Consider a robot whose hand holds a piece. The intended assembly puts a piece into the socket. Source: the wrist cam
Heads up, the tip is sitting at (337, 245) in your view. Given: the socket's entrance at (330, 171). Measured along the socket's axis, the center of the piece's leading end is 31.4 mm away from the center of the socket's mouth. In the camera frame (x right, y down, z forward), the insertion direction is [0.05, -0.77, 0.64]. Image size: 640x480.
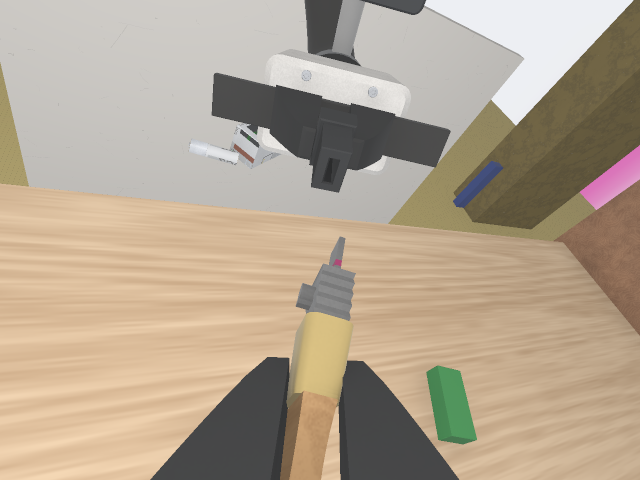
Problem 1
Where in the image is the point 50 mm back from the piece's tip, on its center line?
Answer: (308, 415)
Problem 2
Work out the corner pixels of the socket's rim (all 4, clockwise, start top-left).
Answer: (330, 158), (338, 160), (331, 183), (323, 182)
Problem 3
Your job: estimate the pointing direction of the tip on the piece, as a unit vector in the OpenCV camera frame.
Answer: [0.16, -0.75, 0.65]
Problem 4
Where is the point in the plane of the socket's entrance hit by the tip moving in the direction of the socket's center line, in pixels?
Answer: (339, 181)
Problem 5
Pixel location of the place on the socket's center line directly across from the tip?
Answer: (327, 236)
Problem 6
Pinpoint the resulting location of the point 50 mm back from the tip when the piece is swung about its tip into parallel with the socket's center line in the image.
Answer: (333, 418)
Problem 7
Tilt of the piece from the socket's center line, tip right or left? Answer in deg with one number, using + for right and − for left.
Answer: 6
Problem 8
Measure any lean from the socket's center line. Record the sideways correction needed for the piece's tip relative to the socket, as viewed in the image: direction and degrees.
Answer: Left, 6°
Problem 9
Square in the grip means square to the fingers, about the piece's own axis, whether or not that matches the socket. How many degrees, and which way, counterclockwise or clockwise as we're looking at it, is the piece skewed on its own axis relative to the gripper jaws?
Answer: 14 degrees clockwise
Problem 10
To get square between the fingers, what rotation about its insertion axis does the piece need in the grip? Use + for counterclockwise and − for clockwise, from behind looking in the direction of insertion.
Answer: 14°
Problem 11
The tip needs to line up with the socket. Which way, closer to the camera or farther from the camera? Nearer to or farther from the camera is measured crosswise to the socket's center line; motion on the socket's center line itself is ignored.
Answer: closer
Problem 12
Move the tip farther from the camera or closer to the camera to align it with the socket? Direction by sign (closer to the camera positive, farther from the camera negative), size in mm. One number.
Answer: 4.3
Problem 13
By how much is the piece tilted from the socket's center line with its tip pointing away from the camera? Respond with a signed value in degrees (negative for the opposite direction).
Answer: 1
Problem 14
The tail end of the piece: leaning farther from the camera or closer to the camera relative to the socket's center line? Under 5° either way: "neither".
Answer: neither
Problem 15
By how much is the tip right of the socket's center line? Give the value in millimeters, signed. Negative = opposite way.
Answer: 3.4
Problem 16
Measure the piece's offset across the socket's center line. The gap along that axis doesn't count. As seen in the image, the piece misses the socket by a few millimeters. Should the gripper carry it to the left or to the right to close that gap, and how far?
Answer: To the left, 3.4 mm
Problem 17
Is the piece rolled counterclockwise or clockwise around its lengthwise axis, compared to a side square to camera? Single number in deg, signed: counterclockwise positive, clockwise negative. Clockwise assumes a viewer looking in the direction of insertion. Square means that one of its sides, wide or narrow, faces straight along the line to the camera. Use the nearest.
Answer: -11
